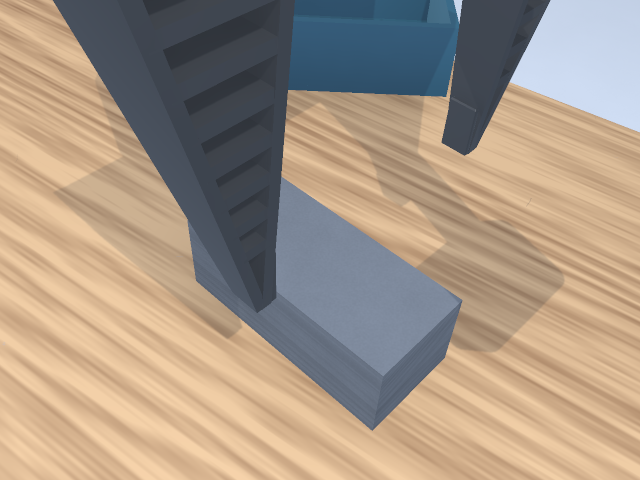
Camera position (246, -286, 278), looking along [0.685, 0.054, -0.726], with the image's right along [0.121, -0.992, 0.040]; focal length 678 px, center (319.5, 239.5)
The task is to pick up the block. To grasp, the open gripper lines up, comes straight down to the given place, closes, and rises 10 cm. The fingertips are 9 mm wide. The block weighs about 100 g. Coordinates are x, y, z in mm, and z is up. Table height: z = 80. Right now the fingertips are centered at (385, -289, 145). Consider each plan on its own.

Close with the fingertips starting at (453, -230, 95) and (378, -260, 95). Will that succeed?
No

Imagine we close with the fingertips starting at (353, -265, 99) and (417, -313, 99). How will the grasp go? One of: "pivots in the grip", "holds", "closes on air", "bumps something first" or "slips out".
holds

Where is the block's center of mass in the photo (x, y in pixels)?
(317, 289)

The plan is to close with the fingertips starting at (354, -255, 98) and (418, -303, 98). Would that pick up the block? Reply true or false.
true

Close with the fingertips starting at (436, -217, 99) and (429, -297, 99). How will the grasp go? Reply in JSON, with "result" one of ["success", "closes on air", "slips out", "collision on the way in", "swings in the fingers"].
{"result": "slips out"}

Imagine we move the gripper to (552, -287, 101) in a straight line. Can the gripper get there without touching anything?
No

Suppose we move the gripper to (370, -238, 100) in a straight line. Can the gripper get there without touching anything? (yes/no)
no

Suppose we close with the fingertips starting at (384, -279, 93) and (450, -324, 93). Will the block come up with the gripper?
No.

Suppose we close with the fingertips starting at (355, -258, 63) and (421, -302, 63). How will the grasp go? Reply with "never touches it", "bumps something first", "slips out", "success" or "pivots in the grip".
bumps something first

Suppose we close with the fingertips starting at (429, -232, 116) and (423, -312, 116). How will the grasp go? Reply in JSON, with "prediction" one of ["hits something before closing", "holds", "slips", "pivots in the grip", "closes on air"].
{"prediction": "closes on air"}
